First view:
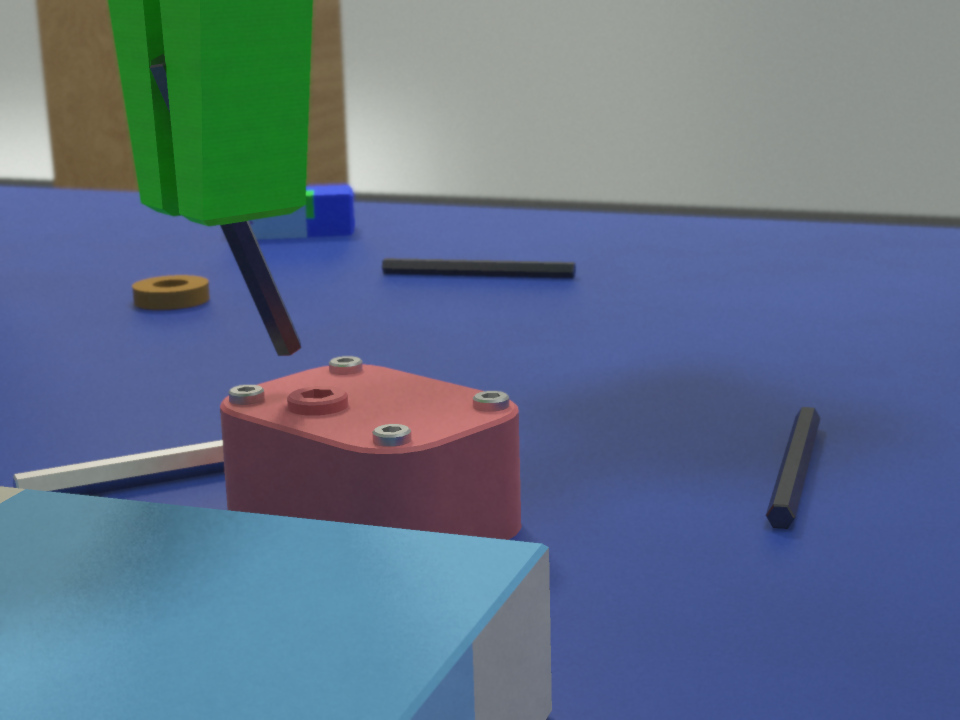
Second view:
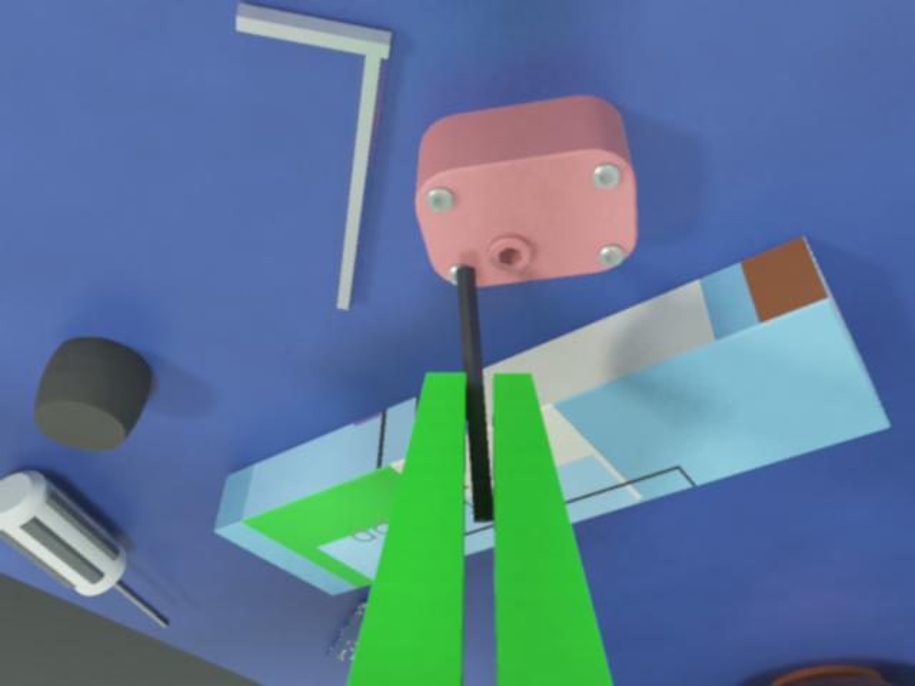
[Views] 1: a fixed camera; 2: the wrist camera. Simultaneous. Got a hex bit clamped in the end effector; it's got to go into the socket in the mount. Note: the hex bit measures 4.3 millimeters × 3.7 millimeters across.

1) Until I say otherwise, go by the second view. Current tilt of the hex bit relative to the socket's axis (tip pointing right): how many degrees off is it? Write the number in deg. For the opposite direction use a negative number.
-3.8
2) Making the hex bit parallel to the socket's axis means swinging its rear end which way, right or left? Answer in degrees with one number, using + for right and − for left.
-3.8
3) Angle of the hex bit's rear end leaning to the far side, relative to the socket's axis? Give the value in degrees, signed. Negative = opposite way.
23.0
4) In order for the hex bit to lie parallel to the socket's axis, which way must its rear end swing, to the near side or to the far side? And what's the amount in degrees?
23.0° to the near side
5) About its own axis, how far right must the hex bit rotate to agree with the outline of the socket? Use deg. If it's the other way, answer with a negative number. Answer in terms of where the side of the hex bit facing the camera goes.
-9.8
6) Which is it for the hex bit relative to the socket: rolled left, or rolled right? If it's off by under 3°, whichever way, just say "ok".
Right
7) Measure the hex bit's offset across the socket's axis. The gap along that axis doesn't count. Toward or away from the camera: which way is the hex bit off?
Toward the camera
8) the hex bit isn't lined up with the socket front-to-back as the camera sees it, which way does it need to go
back, away from the camera
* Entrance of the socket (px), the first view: (317, 393)
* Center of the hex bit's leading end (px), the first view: (289, 349)
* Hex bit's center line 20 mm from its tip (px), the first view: (240, 237)
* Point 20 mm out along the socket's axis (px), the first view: (309, 260)
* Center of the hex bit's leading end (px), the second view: (465, 269)
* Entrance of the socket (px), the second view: (510, 256)
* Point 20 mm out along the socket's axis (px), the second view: (512, 330)
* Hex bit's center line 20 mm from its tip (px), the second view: (472, 366)
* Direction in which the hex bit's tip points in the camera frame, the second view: [-0.07, -0.94, 0.33]
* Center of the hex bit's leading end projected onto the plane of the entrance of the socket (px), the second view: (465, 252)
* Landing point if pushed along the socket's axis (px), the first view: (291, 379)
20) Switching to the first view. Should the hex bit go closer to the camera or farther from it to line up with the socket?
Closer
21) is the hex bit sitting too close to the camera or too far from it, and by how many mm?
too far from the camera, 8.2 mm
